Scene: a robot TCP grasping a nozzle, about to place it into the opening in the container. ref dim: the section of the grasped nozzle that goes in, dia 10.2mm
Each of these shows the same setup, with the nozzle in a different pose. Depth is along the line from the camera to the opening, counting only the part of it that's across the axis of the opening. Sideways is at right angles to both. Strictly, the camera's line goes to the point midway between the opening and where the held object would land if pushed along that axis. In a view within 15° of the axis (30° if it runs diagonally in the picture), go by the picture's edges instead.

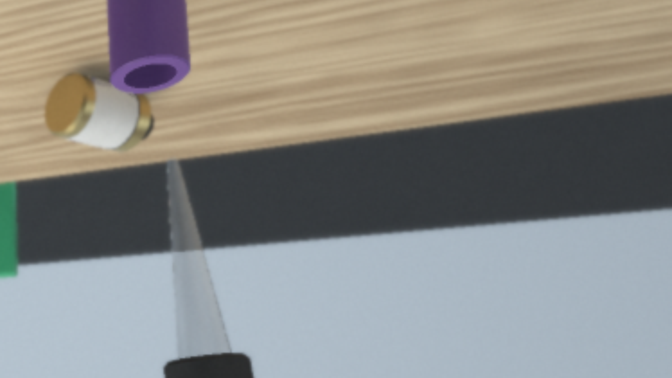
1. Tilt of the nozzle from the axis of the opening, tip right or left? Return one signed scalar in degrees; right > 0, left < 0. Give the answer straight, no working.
-5.0
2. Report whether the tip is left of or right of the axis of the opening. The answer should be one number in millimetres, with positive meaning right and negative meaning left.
3
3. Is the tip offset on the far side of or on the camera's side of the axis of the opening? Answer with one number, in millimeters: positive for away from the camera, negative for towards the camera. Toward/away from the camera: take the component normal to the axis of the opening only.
-2
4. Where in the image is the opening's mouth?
(150, 76)
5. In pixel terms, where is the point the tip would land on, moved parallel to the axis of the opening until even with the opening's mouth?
(166, 68)

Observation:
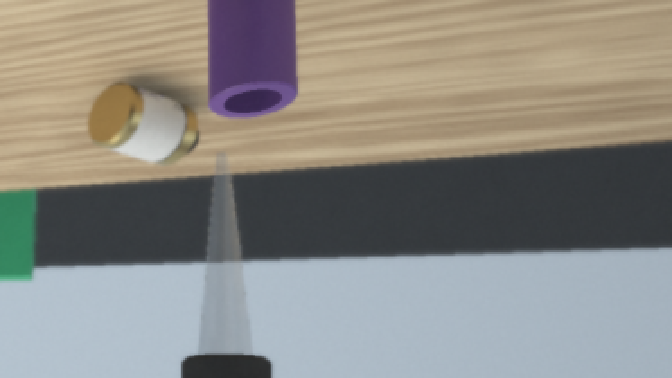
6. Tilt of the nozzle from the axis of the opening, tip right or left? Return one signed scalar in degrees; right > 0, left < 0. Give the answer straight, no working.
-0.3
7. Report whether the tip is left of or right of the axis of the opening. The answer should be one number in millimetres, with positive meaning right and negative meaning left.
-6
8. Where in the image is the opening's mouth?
(252, 101)
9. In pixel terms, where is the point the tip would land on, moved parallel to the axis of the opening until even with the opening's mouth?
(221, 100)

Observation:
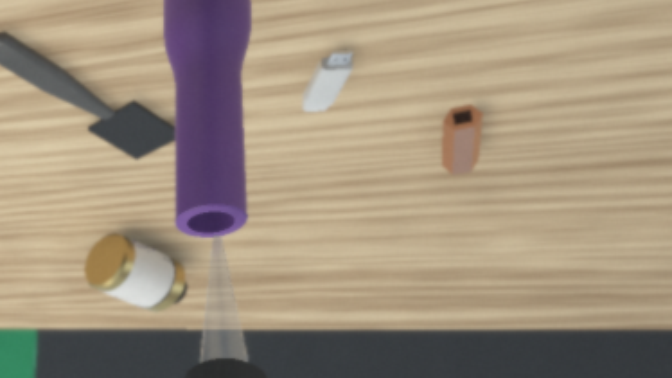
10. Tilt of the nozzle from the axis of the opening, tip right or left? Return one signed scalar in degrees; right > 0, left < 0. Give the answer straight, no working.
-1.0
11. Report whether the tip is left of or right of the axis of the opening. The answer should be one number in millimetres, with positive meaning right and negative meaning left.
1
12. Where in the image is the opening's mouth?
(210, 222)
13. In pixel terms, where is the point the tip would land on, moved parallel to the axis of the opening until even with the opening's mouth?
(216, 222)

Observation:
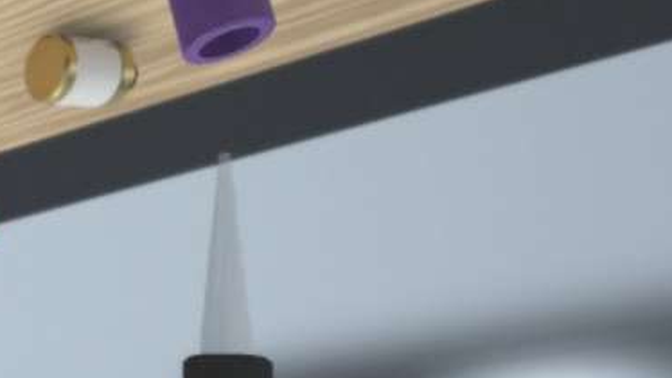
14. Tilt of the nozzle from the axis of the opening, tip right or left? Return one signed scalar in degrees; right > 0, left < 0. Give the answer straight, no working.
11.5
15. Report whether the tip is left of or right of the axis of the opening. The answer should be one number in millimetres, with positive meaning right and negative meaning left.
-6
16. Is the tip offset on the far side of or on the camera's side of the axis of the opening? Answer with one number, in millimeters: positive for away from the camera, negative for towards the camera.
13
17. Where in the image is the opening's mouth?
(228, 43)
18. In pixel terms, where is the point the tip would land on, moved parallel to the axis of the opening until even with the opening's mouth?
(204, 75)

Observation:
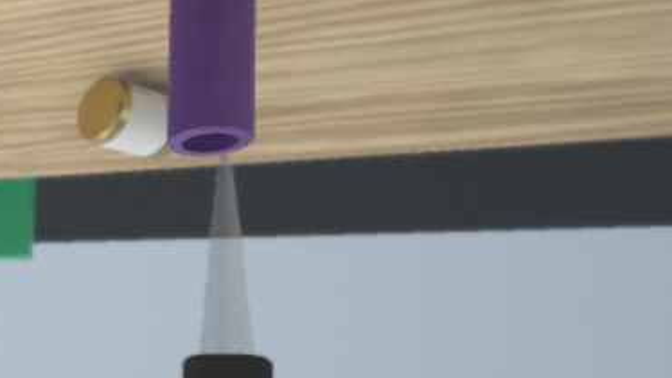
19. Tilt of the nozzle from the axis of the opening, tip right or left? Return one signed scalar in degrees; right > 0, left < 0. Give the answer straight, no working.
-1.0
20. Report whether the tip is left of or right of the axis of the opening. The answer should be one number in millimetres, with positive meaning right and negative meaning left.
3
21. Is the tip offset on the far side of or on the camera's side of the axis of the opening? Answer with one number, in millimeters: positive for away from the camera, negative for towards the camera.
2
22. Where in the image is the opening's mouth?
(209, 143)
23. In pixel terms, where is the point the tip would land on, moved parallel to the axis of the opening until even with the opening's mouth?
(224, 145)
